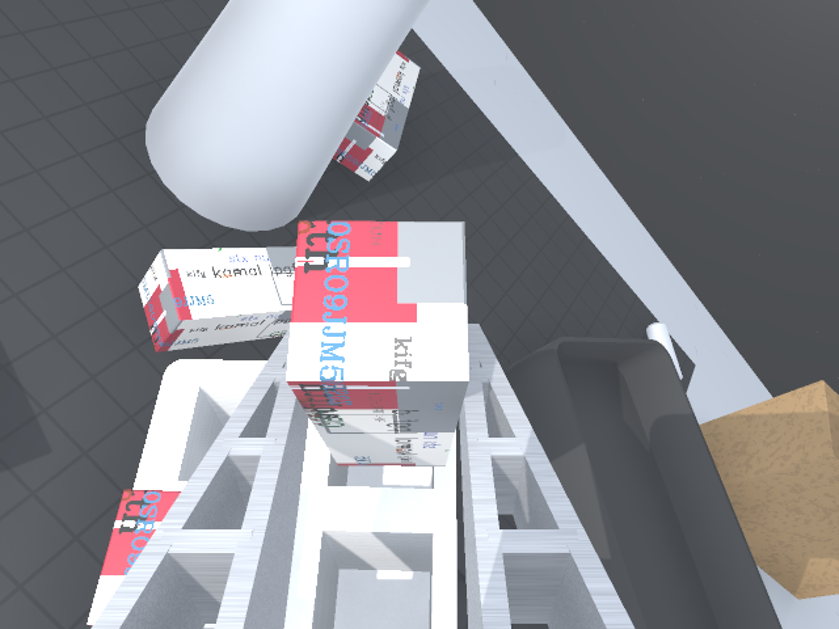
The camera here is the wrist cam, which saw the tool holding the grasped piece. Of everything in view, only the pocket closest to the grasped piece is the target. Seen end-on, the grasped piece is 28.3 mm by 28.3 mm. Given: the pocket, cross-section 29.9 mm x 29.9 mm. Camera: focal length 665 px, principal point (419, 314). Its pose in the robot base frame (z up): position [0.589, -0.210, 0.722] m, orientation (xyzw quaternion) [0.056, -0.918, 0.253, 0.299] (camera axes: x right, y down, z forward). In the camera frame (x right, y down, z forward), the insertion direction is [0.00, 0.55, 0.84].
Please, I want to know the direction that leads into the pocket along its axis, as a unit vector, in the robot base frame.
[-0.57, 0.05, -0.82]
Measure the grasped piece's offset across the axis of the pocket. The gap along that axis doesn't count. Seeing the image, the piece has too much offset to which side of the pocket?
The right
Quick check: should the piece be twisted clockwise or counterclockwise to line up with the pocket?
clockwise
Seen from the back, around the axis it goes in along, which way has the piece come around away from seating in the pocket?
Counterclockwise
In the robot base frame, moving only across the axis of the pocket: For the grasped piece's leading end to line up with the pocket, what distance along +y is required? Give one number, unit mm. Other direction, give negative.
0.3
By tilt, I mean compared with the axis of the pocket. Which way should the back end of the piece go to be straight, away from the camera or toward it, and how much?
Away from the camera, 11 degrees.
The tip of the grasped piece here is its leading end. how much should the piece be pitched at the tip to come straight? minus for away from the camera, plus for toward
+11°
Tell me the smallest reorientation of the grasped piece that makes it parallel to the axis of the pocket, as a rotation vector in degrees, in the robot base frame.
[9, 0, -6]
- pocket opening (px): (383, 437)
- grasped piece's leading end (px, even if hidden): (393, 414)
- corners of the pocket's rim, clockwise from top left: (337, 389), (435, 392), (433, 489), (326, 485)
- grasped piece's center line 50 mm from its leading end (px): (386, 355)
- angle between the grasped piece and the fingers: 65°
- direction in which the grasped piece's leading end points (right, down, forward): [-0.01, 0.38, 0.93]
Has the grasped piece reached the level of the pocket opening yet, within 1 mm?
no
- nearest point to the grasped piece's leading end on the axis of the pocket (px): (381, 415)
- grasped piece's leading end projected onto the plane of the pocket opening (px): (394, 435)
